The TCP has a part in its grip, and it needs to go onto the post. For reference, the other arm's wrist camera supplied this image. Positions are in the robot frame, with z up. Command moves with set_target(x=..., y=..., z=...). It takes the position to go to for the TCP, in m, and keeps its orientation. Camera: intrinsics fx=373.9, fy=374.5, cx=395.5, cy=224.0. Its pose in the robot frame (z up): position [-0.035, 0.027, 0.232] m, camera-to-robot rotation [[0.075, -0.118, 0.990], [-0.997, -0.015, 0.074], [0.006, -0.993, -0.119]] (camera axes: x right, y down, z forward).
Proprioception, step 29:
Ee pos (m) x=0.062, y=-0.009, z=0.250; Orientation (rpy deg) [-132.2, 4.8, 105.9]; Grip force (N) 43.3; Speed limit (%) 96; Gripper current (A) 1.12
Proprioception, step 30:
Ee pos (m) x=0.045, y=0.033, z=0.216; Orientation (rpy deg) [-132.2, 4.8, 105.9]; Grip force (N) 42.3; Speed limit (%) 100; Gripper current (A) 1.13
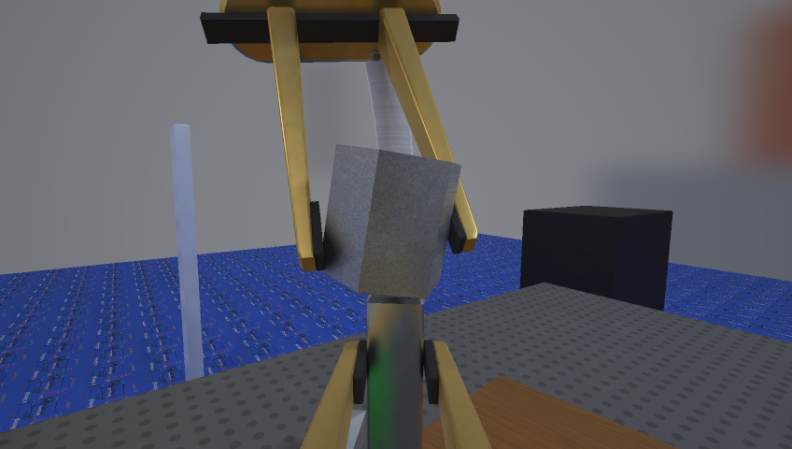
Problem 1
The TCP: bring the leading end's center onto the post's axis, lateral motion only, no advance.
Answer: set_target(x=0.045, y=0.030, z=0.216)

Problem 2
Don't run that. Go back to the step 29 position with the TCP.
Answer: set_target(x=0.062, y=-0.009, z=0.250)

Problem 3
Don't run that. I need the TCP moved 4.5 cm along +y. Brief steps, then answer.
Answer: Now at x=0.045, y=0.033, z=0.216
Move by x=0.000, y=0.045, z=0.000
x: 0.045 + 0.000 = 0.045
y: 0.033 + 0.045 = 0.078
z: 0.216 + 0.000 = 0.216
So: set_target(x=0.045, y=0.078, z=0.216)
